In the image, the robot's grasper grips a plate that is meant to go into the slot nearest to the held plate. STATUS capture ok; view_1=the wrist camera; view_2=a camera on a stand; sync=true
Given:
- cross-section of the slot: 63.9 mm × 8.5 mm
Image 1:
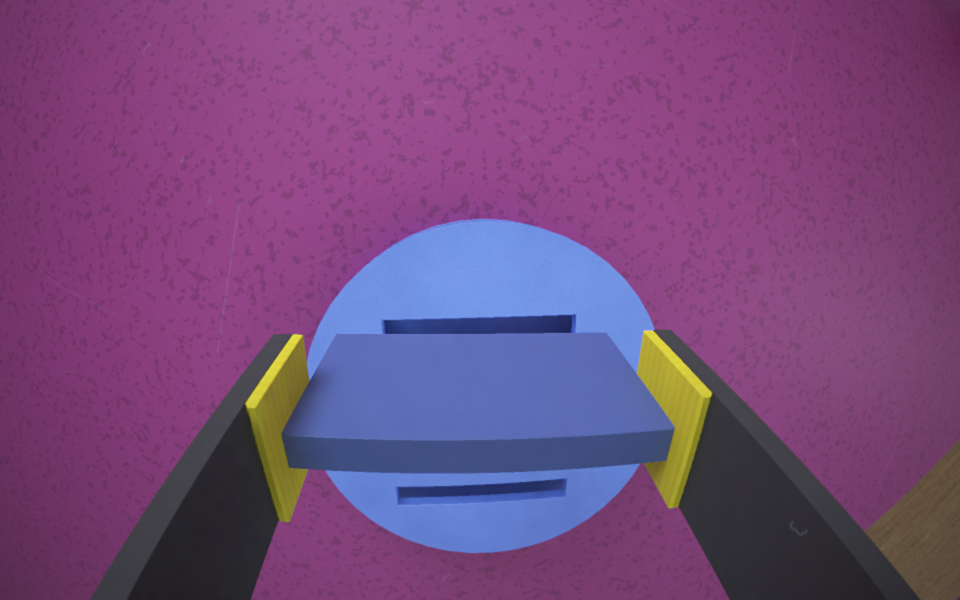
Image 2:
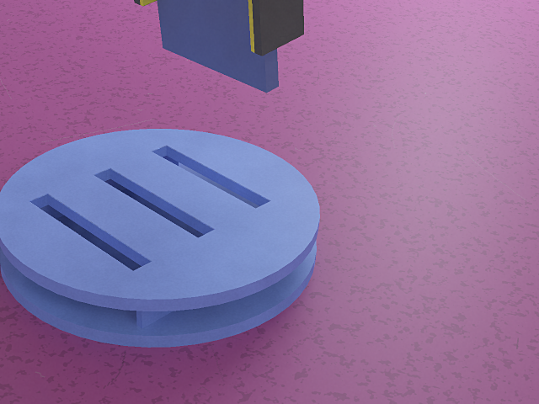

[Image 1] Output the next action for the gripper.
Tilt the plate's back end 7° up in the image, pivoting on its leading end. Move the plate 5.2 mm right and 8.8 mm down in the image. Then guide it straight in.
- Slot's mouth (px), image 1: (480, 330)
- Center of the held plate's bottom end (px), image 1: (472, 347)
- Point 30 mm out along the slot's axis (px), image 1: (488, 360)
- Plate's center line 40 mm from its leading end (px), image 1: (481, 455)
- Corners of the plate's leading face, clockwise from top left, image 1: (336, 333), (606, 331), (602, 358), (339, 360)
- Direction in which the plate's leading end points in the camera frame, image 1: [-0.05, -0.32, 0.94]
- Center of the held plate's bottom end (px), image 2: (218, 66)
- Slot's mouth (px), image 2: (208, 175)
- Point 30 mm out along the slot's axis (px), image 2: (210, 111)
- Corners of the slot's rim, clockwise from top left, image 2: (151, 151), (166, 145), (270, 200), (255, 208)
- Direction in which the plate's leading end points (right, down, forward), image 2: [0.05, 0.82, 0.57]
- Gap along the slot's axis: 45.7 mm
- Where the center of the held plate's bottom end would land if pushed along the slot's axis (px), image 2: (215, 163)
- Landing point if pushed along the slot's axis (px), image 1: (464, 304)

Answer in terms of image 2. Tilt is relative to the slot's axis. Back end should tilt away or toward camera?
away
